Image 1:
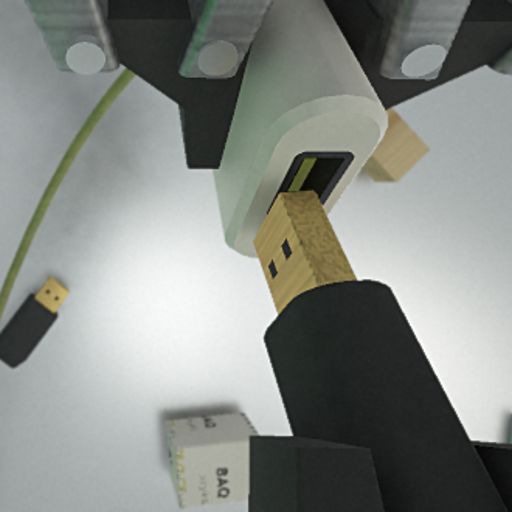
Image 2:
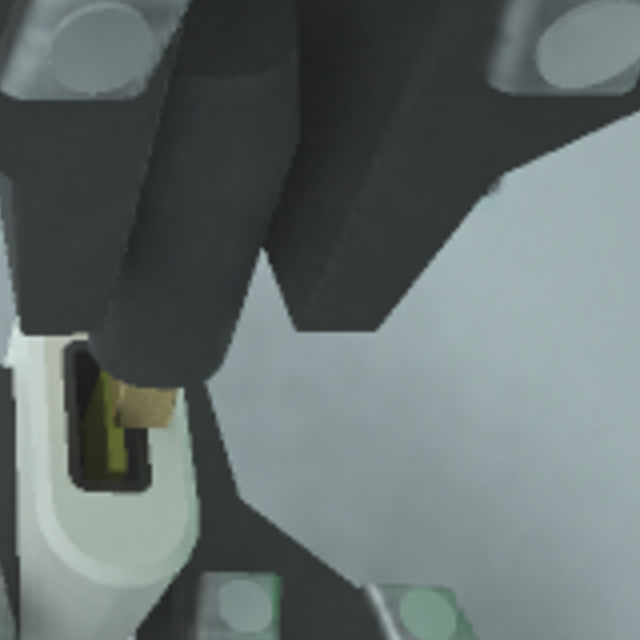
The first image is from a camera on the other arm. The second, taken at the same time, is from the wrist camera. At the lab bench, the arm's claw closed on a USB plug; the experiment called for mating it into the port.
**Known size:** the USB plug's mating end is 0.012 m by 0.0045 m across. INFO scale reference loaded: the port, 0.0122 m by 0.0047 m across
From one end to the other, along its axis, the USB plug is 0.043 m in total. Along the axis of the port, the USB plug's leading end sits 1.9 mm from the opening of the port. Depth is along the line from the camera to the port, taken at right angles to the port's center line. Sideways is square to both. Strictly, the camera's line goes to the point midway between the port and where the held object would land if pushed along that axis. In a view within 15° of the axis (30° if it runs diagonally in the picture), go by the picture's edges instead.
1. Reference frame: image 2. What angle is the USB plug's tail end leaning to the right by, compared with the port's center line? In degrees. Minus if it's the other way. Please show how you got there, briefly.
Tip at (135, 366)
30 mm back along its center line: (182, 137)
If it were straight, that would be at (235, 140)
The difference has a component of 49.5 px to the left
At about 16.29 px/mm, that's 49.5 / 16.29 = 3.0 mm
Its tail end leans asin(3.0 / 30) = 6° that way, so its tip points to the right
Answer: -6
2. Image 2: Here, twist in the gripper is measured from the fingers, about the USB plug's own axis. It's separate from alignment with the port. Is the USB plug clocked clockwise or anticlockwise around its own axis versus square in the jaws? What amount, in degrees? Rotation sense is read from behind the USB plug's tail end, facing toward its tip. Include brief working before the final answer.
Across its tip, its midline runs from (108, 366) to (163, 366)
Square in the fingers, that would run from (109, 368) to (162, 364)
So it's rolled about 5° clockwise
Answer: 5 degrees clockwise
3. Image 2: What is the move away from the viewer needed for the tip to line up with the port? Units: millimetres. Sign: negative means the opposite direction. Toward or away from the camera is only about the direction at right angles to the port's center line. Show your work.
Image 2: tip at (135, 366), port at (105, 414)
Image 1: tip at (281, 216), port at (306, 188)
Let g be the gap along the axis, d the offset away from image 2's camera, and s the offset to the right in image 2
s ≈ 0.8 mm
In image 2 it looks 4.8 mm out along the axis: 0.48 g + 0.88 d - 0.01 s = 4.8
In image 1 it looks 2.7 mm out along the axis: 0.85 g + 0.32 d - 0.42 s = 2.7
Solving: g = 1.9 mm, d = 4.4 mm
Answer: -4.4
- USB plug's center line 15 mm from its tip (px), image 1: (330, 340)
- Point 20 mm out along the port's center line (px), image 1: (366, 363)
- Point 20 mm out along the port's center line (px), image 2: (158, 288)
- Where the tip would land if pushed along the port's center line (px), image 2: (131, 376)
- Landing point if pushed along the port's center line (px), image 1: (277, 204)
